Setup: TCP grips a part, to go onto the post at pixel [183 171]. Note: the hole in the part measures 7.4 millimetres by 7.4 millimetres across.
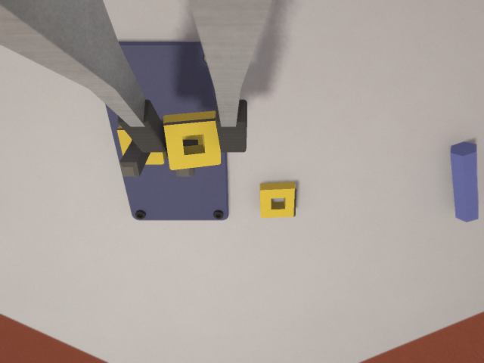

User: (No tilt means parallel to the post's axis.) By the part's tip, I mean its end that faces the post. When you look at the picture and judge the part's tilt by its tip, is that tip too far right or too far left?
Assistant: The tip is too far left.

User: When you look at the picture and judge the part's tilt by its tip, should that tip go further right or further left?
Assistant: The tip should go further right.

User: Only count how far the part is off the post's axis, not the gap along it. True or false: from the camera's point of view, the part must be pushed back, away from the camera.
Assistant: True

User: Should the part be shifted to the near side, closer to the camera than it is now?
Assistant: No

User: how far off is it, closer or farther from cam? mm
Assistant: closer, 18.5 mm
